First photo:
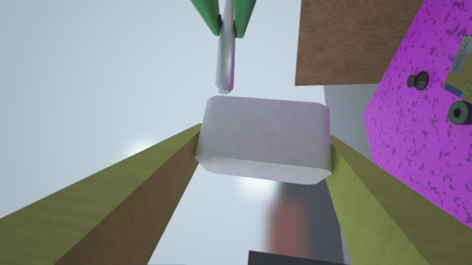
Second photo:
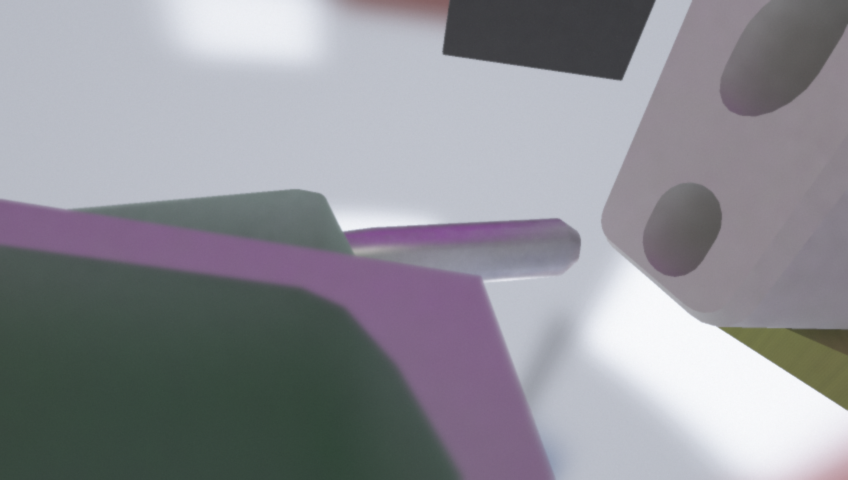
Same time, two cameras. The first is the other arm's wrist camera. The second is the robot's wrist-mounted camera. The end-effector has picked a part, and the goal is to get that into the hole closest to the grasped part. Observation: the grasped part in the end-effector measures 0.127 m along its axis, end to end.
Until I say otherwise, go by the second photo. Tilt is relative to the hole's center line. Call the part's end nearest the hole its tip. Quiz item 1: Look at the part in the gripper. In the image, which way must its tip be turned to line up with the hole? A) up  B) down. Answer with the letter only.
B
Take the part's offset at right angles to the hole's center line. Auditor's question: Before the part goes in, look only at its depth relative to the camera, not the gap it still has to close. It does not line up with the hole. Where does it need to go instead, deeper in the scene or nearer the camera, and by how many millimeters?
Nearer the camera, 10 mm
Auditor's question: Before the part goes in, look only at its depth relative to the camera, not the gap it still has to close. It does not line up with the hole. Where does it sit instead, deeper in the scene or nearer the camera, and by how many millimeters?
Deeper in the scene, 10 mm
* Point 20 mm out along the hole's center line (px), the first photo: [236, 83]
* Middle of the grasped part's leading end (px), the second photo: [572, 246]
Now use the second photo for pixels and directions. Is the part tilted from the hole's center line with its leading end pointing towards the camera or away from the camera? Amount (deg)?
Away, 1°
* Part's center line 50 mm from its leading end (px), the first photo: [227, 35]
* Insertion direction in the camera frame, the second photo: [0.98, 0.07, 0.18]
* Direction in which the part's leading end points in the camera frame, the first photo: [-0.03, 0.94, -0.34]
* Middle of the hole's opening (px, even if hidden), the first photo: [232, 109]
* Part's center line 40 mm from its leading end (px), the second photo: [391, 258]
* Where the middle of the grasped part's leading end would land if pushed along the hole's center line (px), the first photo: [220, 113]
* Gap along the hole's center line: 17 mm
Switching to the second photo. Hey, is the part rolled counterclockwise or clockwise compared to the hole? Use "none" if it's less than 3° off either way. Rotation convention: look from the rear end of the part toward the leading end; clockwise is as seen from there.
Counterclockwise
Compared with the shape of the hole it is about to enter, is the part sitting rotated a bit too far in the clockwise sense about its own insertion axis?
No
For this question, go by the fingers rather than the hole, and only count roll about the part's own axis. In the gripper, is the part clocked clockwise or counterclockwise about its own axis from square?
Counterclockwise
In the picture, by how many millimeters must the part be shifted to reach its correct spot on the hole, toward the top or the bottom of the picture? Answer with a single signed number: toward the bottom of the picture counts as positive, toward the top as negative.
-5 mm
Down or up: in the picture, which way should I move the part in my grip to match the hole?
up
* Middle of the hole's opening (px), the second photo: [677, 230]
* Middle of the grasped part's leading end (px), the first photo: [224, 92]
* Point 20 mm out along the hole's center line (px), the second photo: [588, 223]
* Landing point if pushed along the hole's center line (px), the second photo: [637, 250]
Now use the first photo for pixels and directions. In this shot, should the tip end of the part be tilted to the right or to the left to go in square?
It should be tilted to the left.
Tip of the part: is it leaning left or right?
Right.
